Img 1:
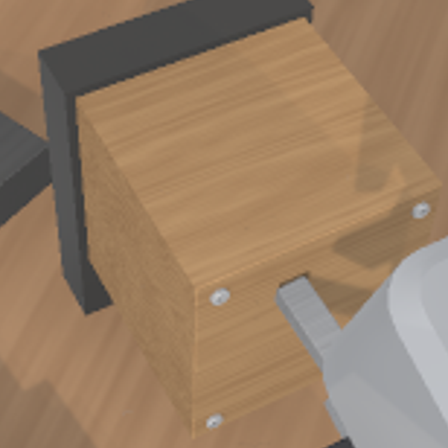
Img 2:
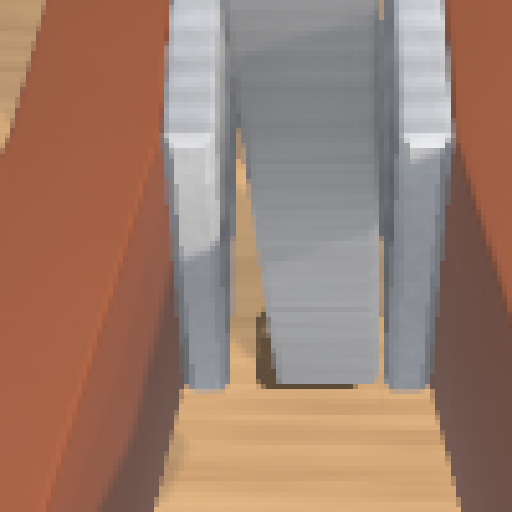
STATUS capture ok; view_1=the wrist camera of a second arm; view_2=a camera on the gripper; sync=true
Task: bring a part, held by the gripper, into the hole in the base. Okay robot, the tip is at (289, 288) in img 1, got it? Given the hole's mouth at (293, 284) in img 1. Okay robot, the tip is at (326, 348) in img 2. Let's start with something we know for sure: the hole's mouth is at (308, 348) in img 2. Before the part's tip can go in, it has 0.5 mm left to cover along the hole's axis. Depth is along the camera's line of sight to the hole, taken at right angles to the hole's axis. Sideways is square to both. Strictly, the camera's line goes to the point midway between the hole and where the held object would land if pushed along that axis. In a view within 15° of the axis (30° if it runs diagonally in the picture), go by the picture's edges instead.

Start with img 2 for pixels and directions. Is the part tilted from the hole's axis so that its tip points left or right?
Right
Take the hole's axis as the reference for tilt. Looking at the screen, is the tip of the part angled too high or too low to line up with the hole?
Too low
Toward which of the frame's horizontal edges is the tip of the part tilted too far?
Toward the bottom edge
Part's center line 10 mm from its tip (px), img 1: (313, 323)
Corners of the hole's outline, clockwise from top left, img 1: (279, 283), (310, 270), (308, 285), (277, 298)
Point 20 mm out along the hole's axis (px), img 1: (340, 352)
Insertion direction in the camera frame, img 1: [-0.48, -0.67, 0.57]
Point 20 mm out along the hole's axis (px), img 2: (308, 280)
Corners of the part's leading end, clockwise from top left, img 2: (276, 313), (376, 312), (378, 385), (276, 385)
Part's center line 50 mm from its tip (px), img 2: (306, 51)
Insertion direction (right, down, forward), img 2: [0.00, 0.44, 0.90]
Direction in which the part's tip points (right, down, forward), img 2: [0.03, 0.52, 0.85]
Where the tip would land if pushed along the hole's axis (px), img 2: (326, 350)
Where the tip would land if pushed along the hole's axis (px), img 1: (288, 286)
